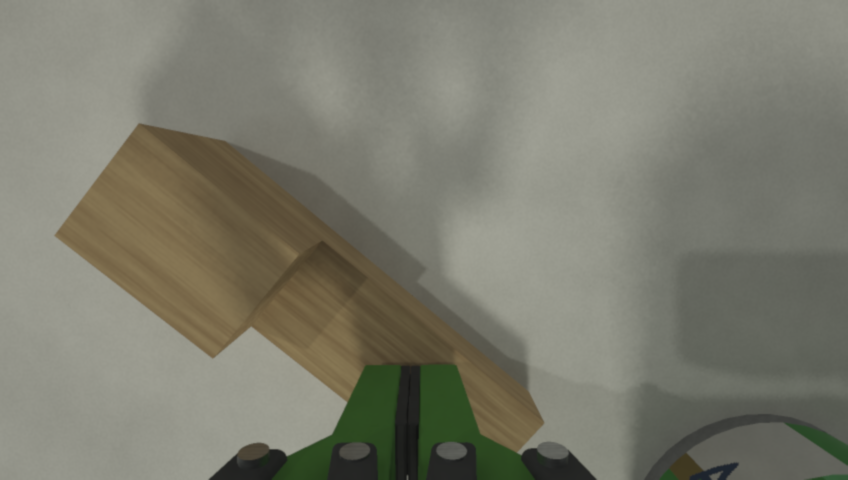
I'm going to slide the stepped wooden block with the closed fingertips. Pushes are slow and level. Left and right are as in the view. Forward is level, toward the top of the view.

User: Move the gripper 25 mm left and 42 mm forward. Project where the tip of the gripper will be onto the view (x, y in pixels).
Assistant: (300, 218)

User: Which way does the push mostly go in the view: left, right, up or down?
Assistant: up

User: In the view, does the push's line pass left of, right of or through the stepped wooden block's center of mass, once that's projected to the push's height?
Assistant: Right of it

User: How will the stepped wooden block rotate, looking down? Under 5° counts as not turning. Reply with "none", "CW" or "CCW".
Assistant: CCW

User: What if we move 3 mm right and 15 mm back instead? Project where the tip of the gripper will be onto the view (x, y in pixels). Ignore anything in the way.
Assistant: (422, 452)

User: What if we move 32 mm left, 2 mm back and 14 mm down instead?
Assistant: (294, 374)
